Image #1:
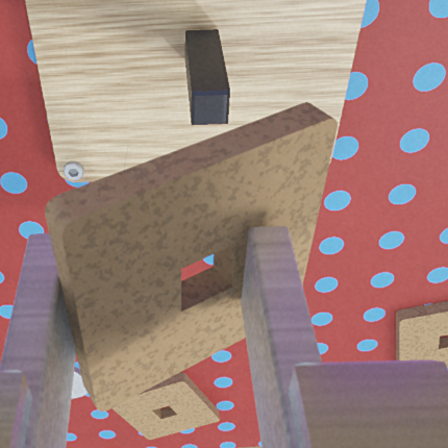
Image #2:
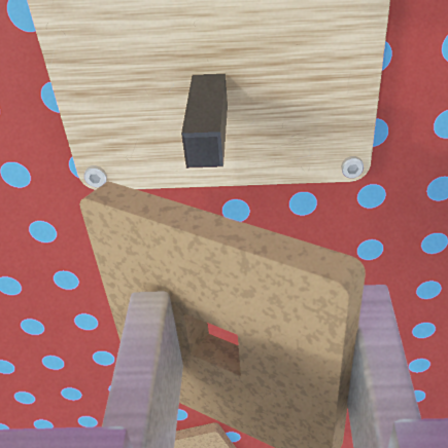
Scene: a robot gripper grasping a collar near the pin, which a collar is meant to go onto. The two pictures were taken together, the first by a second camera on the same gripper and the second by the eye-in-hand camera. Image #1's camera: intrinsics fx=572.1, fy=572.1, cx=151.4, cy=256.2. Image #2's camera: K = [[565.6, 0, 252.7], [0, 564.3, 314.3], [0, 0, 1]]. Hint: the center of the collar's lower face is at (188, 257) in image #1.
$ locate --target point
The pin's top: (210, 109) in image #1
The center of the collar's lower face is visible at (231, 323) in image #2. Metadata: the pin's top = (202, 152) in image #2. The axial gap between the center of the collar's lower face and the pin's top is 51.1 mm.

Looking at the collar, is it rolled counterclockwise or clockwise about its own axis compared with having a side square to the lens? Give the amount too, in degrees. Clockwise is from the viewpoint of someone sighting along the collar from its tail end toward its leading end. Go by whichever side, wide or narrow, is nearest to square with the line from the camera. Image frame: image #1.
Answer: 29° clockwise

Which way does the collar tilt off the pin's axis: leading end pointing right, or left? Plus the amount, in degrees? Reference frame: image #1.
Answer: 30° left

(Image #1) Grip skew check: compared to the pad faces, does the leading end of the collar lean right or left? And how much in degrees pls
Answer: 30° left

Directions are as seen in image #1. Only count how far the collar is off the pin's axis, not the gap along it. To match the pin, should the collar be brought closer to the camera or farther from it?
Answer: Farther

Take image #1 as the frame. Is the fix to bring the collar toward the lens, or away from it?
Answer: Away from the lens, 4.3 mm.

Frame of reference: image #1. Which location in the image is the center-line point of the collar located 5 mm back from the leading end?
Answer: (206, 276)

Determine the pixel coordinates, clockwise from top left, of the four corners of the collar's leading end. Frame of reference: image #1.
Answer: (40, 199), (313, 97), (278, 292), (84, 390)

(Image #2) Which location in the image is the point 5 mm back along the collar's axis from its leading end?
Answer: (215, 342)

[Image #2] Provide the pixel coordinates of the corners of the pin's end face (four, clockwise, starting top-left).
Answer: (184, 137), (217, 136), (220, 165), (188, 167)

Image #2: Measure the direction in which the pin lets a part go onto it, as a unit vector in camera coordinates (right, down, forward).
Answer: [0.00, -0.71, 0.71]

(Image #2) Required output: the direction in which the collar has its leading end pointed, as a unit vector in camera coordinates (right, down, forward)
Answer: [0.50, -0.62, 0.60]

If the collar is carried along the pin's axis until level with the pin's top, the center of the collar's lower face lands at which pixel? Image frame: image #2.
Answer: (236, 164)

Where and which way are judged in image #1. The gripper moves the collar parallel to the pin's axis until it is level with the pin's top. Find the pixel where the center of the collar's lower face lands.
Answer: (177, 97)
